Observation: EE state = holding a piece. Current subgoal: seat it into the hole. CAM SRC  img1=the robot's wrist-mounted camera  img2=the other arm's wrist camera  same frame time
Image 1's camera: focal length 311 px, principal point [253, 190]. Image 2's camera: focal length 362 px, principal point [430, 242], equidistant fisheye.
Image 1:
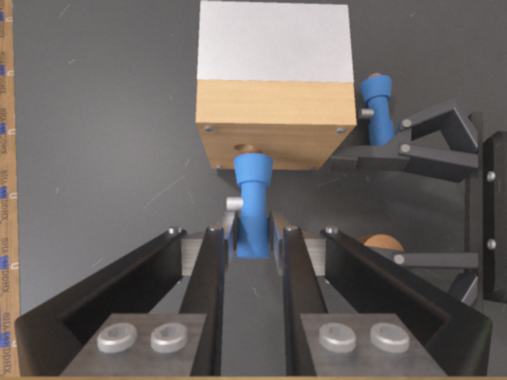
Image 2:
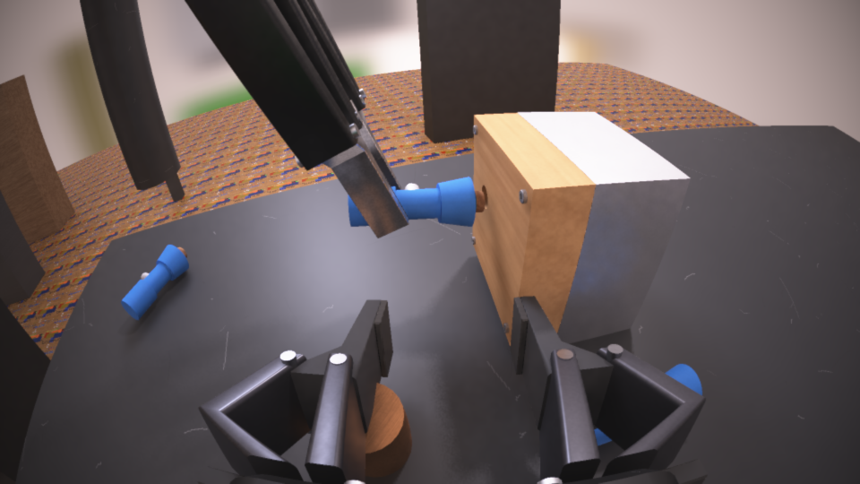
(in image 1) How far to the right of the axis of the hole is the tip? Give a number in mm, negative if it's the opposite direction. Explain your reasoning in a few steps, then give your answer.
Tip at [253, 151], hole at [243, 147]
Gap along the axis ≈ 2.7 mm
Pushed straight in, it lands at [253, 147]
Its miss has a component of 10.2 px right
Scale that way ≈ 1.82 px/mm
Offset = 10.2 / 1.82 = 5.6 mm
=> +5.6

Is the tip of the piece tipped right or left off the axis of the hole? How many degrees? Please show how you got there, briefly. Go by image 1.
Tip at [253, 151]
50 mm back along its center line: [253, 244]
If it were straight, that would be at [253, 244]
The difference has a component of 0.2 px left
At about 1.98 px/mm, that's 0.2 / 1.98 = 0.1 mm
Its back end leans asin(0.1 / 50) = 0° that way
=> 0°

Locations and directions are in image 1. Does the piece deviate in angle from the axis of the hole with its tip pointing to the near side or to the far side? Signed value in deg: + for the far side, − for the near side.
+4
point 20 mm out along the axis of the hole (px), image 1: [243, 183]
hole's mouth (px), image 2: [484, 196]
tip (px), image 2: [482, 201]
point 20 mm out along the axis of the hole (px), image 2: [440, 201]
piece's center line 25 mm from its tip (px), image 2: [424, 203]
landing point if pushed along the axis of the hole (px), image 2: [488, 200]
